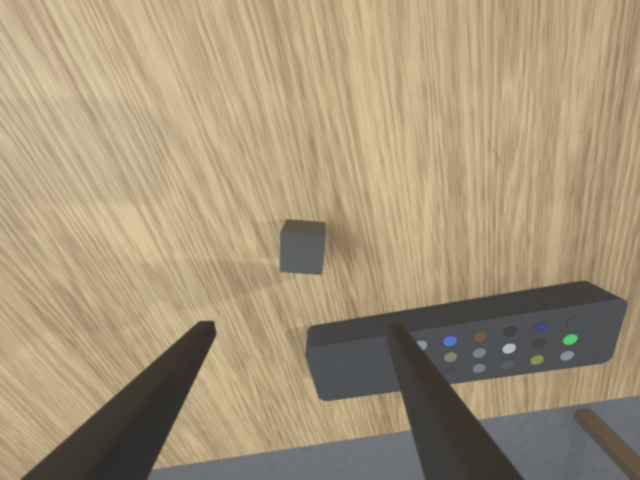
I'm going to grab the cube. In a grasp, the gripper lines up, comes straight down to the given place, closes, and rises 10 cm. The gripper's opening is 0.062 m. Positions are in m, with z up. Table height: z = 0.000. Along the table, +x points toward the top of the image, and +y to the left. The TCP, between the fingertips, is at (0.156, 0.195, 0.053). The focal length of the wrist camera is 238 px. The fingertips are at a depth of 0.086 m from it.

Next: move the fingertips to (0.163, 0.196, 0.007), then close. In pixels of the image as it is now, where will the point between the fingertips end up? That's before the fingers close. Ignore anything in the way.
(305, 256)

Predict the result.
It's held firmly, and lifts cleanly.

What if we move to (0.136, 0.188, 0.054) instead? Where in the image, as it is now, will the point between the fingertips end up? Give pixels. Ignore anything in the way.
(319, 373)

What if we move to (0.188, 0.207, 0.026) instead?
(275, 222)

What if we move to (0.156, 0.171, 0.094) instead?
(400, 474)

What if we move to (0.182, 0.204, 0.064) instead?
(261, 283)

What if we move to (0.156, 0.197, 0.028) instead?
(301, 289)

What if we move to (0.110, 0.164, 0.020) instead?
(362, 352)

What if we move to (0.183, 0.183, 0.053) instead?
(333, 261)
